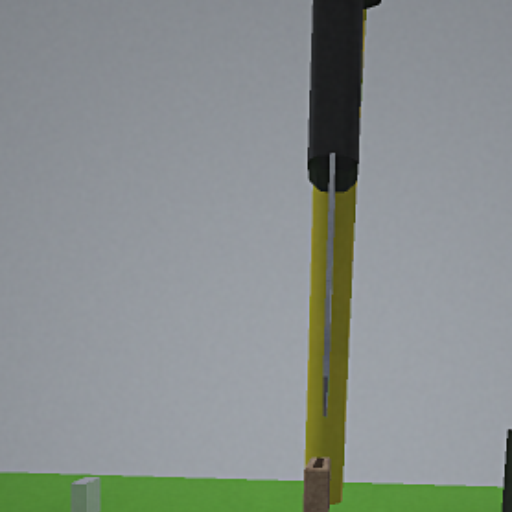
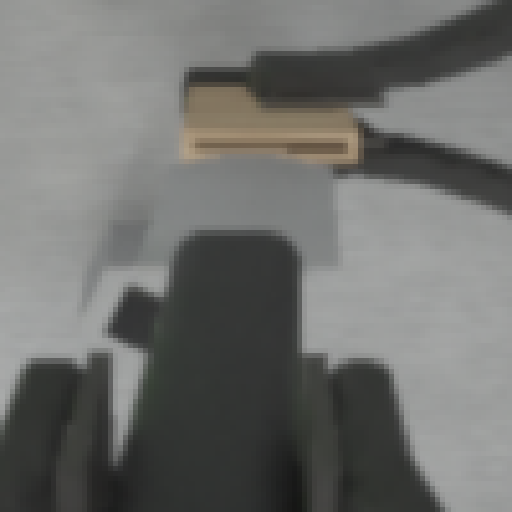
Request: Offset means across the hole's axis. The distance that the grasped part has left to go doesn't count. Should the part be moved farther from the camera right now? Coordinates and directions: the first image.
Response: No
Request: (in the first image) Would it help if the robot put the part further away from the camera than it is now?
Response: No
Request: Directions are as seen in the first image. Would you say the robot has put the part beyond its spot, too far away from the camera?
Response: Yes
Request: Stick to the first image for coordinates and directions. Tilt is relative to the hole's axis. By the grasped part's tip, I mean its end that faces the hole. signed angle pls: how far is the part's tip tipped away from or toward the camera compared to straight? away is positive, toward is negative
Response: -2.2°
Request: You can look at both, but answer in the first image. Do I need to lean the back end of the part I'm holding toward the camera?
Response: Yes.
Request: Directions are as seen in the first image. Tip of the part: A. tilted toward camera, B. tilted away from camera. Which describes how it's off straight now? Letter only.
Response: A
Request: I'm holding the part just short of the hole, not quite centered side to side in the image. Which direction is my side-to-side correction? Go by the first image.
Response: Leftward.
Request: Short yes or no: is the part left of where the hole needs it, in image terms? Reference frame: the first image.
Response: No
